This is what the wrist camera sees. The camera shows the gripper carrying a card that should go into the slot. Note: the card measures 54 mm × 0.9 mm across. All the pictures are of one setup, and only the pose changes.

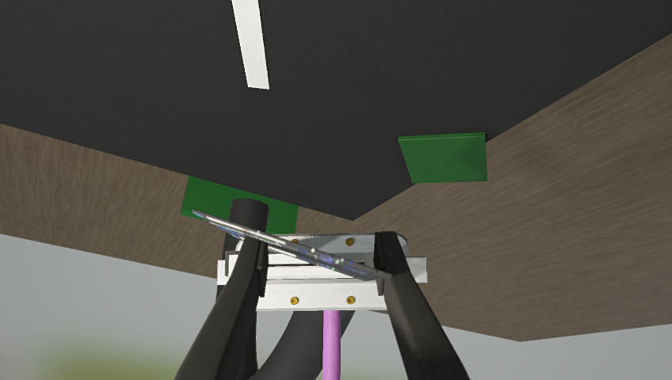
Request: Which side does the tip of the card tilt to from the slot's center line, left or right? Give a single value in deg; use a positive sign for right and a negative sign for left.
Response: -7.2

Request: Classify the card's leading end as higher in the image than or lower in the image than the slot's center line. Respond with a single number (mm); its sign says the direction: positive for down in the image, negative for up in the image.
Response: -2

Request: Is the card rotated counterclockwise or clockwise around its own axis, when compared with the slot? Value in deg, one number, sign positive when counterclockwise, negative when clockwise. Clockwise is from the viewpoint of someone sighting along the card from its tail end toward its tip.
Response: -18.7

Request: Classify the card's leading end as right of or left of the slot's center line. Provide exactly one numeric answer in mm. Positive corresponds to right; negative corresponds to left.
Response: 2
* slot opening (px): (300, 264)

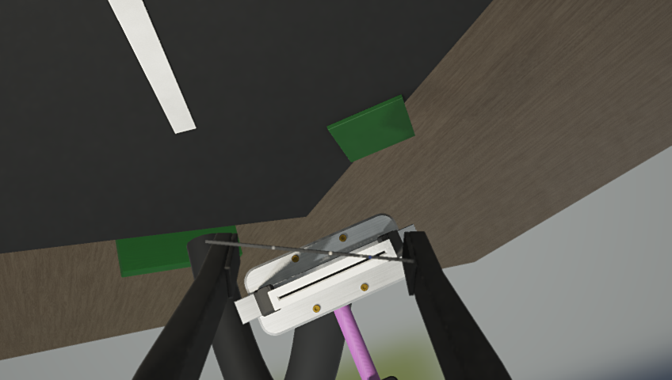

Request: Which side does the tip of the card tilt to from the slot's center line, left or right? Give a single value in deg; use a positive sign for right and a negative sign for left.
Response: 2.6

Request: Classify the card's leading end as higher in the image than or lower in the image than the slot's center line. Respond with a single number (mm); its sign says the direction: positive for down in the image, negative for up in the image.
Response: -9

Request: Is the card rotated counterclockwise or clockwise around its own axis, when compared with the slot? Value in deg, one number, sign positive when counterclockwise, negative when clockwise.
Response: -29.0

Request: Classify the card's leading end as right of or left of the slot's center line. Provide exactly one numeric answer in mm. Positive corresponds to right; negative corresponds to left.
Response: 0
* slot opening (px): (332, 274)

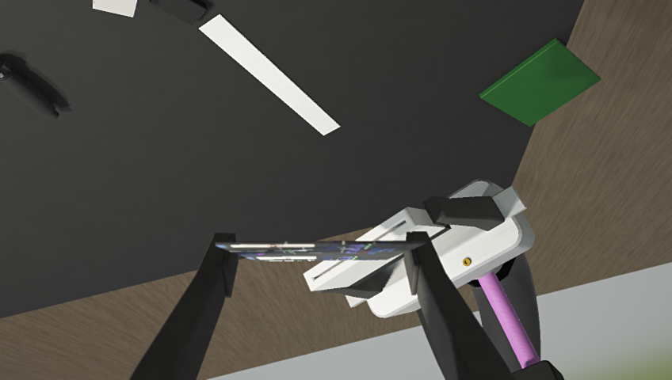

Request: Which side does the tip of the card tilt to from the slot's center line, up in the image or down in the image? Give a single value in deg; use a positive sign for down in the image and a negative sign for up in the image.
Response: 3.4

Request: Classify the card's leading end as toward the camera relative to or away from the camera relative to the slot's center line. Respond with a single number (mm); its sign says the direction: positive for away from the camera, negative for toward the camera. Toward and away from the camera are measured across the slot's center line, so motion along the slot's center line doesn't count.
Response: 3

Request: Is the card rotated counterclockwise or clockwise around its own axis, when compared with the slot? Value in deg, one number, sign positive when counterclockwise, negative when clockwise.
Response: -27.3

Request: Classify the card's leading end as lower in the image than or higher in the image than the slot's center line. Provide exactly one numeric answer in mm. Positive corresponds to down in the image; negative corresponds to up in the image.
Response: 4
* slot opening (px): (357, 250)

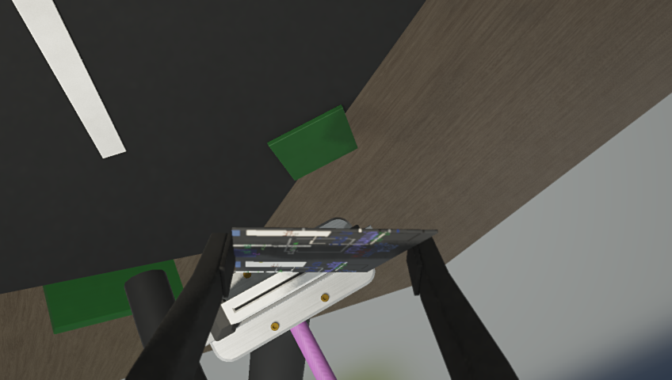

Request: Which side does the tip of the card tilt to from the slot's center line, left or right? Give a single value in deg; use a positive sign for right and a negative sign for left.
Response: -5.0

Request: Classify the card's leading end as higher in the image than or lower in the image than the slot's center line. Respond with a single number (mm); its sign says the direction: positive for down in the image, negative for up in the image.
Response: -2

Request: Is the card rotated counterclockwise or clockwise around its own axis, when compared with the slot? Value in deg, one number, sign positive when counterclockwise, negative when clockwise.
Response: -28.6

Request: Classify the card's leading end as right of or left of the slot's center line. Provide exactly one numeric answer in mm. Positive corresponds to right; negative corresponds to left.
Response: 4
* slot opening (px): (293, 277)

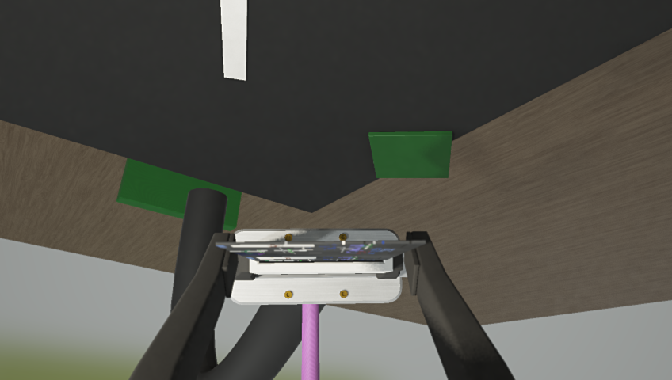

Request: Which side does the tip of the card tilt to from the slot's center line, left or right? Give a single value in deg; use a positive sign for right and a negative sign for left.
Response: 0.0

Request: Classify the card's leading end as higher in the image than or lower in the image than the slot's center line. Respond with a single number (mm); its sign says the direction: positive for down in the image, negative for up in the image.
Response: 0

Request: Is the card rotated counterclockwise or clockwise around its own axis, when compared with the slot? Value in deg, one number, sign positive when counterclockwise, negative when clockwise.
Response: 0.0

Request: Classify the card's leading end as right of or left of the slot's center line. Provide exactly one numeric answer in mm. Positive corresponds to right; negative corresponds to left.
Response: 0
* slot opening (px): (321, 261)
